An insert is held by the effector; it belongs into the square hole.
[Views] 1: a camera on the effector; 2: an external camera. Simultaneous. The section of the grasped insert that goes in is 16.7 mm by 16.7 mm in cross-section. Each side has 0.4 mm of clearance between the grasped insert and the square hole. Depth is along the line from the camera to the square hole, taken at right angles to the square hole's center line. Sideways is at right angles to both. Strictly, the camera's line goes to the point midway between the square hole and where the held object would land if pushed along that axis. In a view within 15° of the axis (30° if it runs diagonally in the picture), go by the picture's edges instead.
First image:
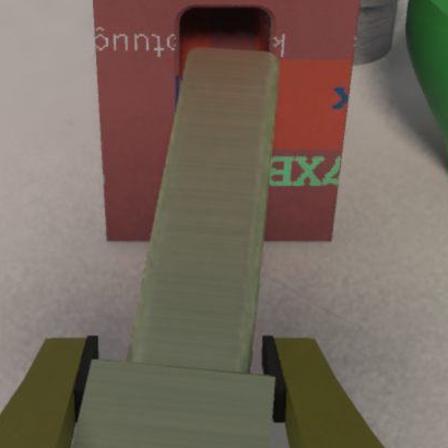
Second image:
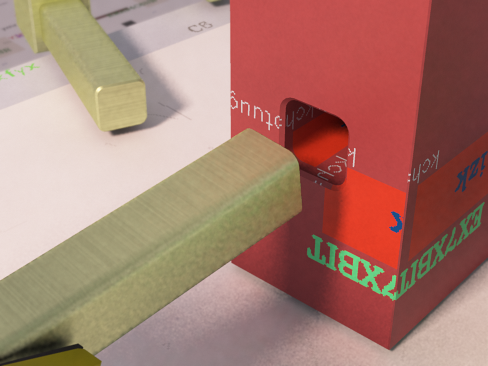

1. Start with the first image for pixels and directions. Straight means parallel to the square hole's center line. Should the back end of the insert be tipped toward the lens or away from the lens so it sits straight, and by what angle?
Toward the lens, 7°
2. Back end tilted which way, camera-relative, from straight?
Away from the camera.
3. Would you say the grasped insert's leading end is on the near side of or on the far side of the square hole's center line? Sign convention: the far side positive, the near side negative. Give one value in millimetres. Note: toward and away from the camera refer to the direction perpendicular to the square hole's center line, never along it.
-0.7
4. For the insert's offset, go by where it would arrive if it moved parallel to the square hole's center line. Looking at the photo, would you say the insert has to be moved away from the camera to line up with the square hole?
Yes
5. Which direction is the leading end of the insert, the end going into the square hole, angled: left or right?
right
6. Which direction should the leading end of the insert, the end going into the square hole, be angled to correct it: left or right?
left
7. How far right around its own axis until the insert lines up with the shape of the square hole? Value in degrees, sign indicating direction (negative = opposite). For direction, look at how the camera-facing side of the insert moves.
0
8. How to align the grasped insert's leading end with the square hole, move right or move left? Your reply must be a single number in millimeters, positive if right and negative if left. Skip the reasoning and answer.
-1.0
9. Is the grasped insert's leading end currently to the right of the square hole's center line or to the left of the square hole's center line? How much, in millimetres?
right, 1.0 mm
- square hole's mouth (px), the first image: (224, 51)
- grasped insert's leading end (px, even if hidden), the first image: (232, 85)
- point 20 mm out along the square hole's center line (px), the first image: (228, 104)
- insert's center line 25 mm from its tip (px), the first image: (218, 177)
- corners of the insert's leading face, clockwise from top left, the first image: (190, 47), (277, 53), (272, 121), (190, 115)
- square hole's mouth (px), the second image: (312, 144)
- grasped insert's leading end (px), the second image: (275, 169)
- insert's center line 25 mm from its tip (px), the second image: (185, 228)
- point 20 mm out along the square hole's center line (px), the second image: (254, 181)
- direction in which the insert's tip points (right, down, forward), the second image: [0.74, -0.48, 0.47]
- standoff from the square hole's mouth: 14.4 mm
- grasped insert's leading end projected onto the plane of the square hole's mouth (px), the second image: (316, 143)
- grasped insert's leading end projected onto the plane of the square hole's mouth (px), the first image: (229, 47)
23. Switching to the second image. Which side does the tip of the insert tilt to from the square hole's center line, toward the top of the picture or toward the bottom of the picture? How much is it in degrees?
0 deg
